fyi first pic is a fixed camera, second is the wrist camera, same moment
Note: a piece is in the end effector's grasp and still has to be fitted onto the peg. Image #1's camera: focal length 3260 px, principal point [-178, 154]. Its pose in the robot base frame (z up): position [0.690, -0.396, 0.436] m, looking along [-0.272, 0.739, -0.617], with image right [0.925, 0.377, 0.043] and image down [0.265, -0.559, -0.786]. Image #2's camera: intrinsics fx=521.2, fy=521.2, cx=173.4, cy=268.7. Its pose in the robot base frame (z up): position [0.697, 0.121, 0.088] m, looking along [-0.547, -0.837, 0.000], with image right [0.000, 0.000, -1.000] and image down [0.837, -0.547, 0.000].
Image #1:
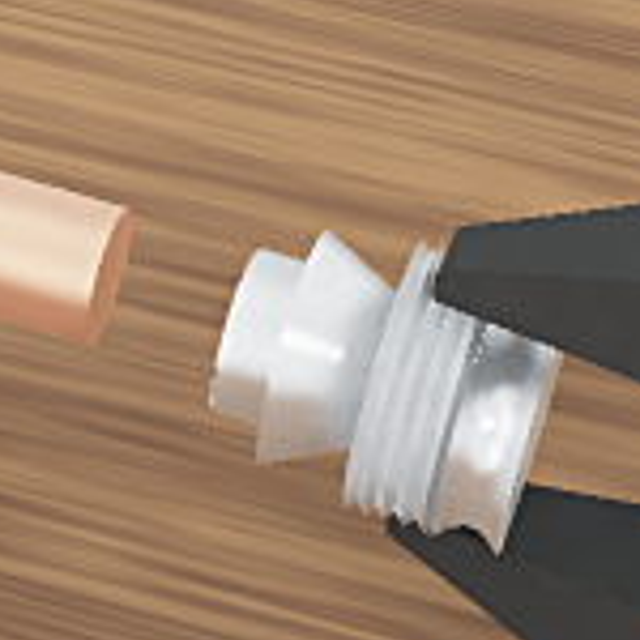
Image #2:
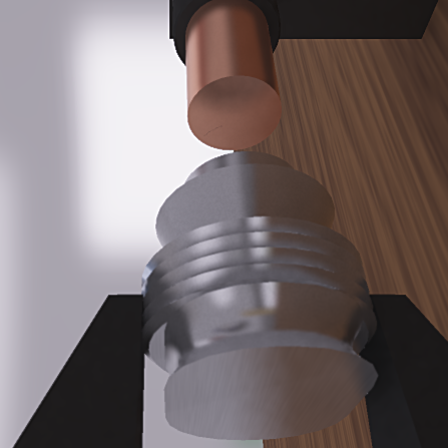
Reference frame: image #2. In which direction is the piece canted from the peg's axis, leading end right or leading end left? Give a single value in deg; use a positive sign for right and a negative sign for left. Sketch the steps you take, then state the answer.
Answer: Leading end at [240, 193]
50 mm back along its center line: [260, 390]
If it were straight, that would be at [258, 390]
The difference has a component of 2.3 px right
At about 5.25 px/mm, that's 2.3 / 5.25 = 0.4 mm
Its back end leans asin(0.4 / 50) = 0° that way
So: 0
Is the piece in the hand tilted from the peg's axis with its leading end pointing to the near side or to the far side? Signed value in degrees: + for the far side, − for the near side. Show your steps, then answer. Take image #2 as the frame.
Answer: Leading end at [240, 193]
50 mm back along its center line: [260, 390]
If it were straight, that would be at [258, 390]
The difference has a component of 0.2 px to the far side
At about 1.81 px/mm, that's 0.2 / 1.81 = 0.1 mm
Its back end leans asin(0.1 / 50) = 0° that way
So: 0
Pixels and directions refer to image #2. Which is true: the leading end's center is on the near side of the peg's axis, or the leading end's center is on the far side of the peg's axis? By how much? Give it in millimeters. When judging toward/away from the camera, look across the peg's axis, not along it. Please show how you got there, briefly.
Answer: Image #2: leading end at [240, 193], peg at [234, 115]
Image #1: leading end at [235, 329], peg at [109, 276]
Let g be the gap along the axis, d the offset away from image #2's camera, and s the offset to the right in image #2
s ≈ -0.2 mm
In image #2 it looks 18.4 mm out along the axis: 0.65 g + 0.76 d = 18.4
In image #1 it looks 23.2 mm out along the axis: 0.98 g - 0.12 d + 0.14 s = 23.2
Solving: g = 24.1 mm, d = 3.6 mm
So: 3.6 mm to the far side
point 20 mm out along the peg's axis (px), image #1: [219, 309]
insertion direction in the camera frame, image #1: [-0.93, -0.26, 0.27]
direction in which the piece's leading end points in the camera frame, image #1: [-0.92, -0.27, 0.27]
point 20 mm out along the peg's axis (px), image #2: [239, 171]
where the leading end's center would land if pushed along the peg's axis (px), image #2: [234, 126]
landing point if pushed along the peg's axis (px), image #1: [102, 290]
